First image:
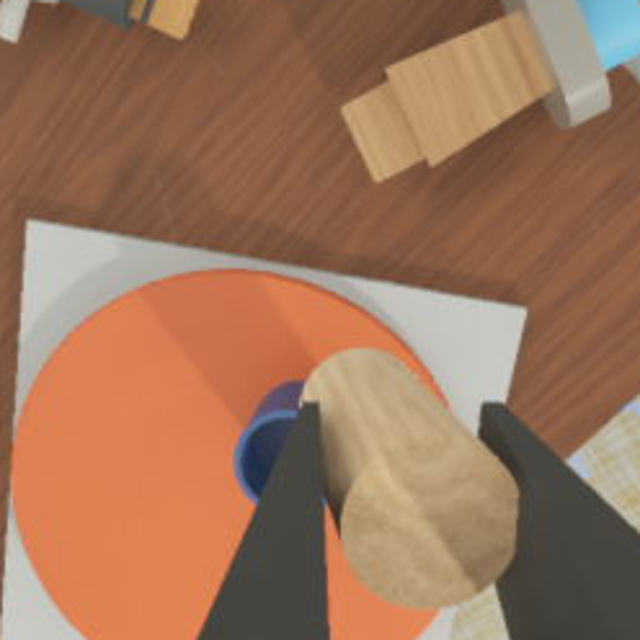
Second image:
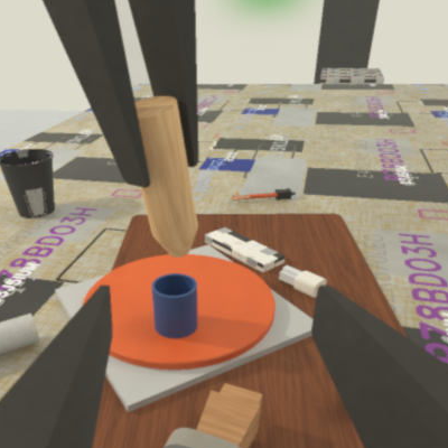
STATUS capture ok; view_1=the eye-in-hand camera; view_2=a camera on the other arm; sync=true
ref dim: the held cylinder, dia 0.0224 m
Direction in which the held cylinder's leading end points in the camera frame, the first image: [-0.09, -0.27, 0.96]
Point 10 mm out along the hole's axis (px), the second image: (173, 270)
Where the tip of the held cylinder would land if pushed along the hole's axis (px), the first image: (361, 348)
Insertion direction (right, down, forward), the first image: [0.11, -0.30, 0.95]
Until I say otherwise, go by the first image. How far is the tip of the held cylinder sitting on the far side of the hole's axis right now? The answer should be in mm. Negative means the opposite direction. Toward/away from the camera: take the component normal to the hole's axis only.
-33.7
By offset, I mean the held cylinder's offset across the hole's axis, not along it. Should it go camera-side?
No.
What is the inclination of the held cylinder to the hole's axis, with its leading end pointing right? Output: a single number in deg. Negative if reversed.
-10
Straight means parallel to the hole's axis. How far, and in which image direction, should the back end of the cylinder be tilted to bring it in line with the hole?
10° to the left
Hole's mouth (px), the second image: (174, 284)
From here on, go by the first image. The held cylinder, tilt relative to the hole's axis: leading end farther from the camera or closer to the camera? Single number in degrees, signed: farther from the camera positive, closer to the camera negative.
5
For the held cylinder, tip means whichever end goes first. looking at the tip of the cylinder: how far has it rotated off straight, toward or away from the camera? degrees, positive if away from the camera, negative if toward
+5°
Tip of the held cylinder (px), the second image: (179, 251)
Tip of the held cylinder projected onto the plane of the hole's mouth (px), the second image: (182, 317)
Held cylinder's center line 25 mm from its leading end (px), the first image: (371, 425)
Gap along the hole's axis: 41.1 mm
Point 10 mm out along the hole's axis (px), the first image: (283, 478)
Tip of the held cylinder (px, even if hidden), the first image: (350, 391)
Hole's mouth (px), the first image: (288, 464)
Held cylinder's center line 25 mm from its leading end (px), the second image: (170, 208)
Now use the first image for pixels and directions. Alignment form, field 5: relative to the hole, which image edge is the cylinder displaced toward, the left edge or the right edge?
Right edge
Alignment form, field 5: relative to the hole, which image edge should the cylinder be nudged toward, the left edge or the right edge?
Left edge
